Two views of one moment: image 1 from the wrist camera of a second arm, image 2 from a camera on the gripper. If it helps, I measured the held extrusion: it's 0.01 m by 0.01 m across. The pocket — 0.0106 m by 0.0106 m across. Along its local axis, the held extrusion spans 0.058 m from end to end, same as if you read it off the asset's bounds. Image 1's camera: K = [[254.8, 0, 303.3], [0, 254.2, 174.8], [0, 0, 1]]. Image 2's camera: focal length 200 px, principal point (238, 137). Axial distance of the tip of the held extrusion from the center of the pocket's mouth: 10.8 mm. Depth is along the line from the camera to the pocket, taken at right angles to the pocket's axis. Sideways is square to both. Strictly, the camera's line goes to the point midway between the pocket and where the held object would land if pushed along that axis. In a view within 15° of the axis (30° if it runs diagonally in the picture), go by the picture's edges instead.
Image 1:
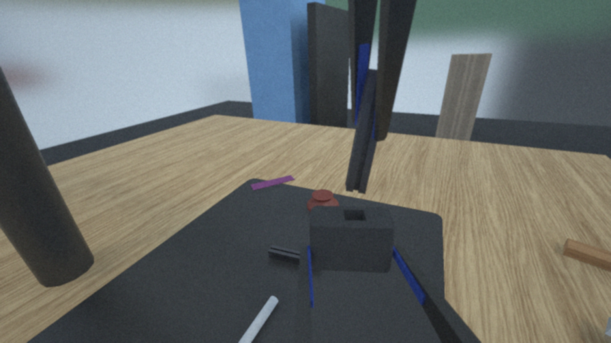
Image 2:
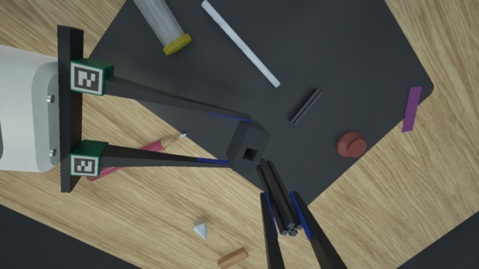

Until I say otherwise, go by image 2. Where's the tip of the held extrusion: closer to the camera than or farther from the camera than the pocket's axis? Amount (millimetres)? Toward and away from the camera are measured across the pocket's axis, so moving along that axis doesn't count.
Farther, 7 mm
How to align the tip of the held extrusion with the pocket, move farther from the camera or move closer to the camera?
Closer
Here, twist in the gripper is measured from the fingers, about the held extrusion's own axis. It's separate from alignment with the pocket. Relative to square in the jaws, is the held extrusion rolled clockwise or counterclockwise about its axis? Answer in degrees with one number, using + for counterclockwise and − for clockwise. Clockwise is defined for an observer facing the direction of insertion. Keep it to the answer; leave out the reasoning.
-27
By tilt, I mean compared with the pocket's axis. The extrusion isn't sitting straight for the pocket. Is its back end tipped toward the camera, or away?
Away
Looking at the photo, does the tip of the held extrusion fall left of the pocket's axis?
No
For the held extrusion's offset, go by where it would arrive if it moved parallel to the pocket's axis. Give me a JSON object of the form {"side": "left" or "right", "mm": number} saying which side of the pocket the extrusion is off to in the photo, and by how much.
{"side": "right", "mm": 5}
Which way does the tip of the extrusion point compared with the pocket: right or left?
Right
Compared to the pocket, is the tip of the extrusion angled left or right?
Right.
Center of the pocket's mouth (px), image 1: (354, 215)
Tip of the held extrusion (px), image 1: (354, 188)
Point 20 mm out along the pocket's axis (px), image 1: (356, 179)
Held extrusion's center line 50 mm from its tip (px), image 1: (375, 90)
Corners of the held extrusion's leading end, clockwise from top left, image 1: (345, 183), (363, 186), (365, 194), (345, 191)
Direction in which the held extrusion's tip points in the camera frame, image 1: [-0.11, 0.92, 0.38]
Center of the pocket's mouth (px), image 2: (250, 154)
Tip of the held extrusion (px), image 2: (263, 164)
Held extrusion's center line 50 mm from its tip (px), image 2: (286, 217)
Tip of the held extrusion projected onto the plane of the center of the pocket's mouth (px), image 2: (259, 157)
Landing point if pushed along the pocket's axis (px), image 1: (353, 206)
